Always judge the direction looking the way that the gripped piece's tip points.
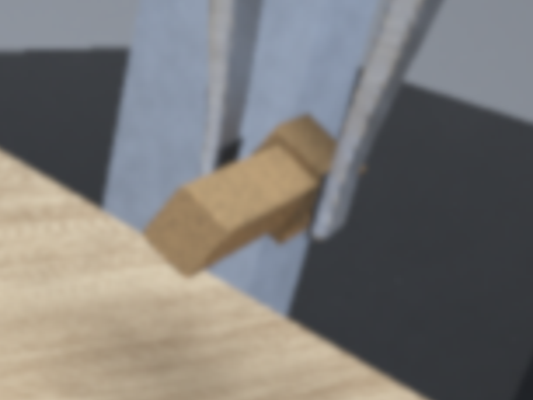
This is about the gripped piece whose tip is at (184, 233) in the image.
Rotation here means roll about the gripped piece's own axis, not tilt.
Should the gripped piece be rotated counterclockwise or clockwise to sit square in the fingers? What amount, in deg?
Clockwise, 28.2°
